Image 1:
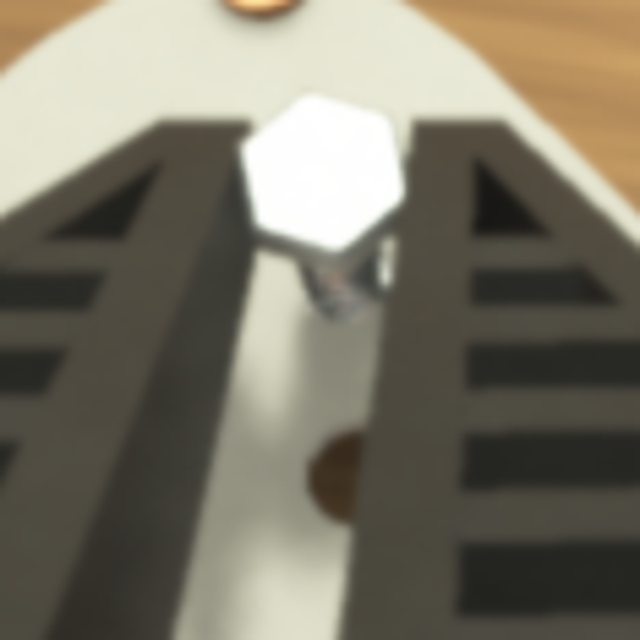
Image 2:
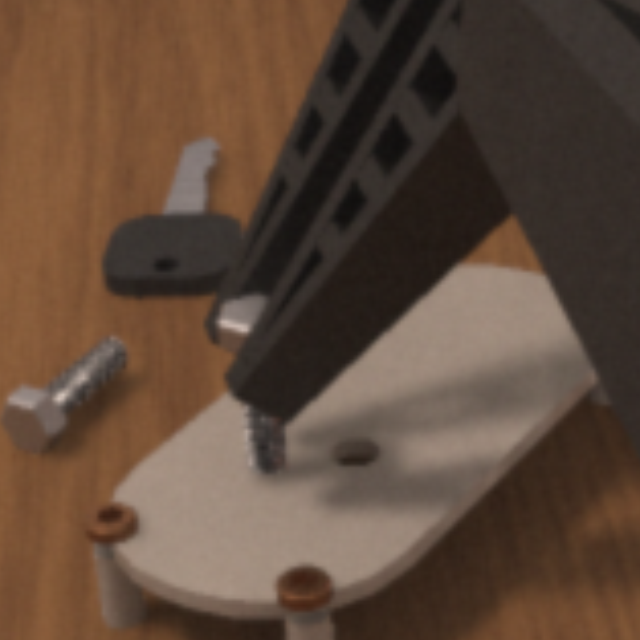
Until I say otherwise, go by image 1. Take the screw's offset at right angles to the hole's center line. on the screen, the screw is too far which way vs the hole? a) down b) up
b

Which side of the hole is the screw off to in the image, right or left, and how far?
Left, 1.5 mm

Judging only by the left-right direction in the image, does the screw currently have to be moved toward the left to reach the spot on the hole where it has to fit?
No
